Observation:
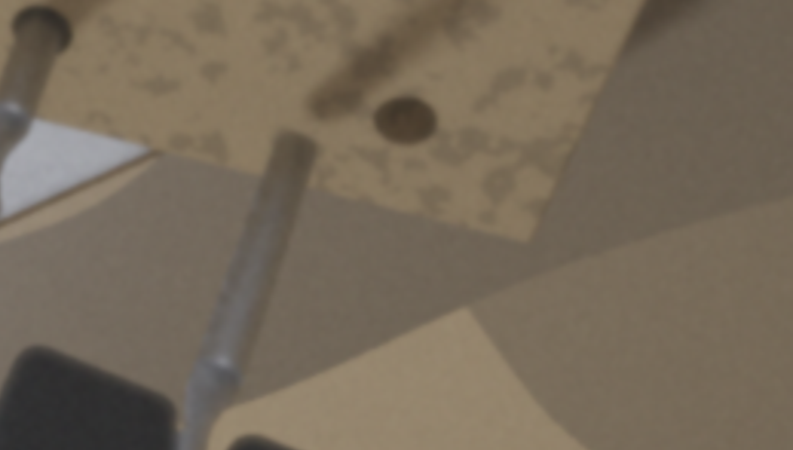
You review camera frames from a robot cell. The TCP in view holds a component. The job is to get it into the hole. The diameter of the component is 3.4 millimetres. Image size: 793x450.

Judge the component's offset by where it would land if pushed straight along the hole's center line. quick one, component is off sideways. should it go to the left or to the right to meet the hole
to the right
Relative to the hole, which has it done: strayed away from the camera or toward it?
away
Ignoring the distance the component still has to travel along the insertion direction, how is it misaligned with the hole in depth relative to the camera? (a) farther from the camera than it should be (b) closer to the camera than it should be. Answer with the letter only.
a
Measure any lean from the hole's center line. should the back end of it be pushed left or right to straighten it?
right
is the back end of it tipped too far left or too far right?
left
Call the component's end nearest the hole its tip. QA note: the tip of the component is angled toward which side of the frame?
Right
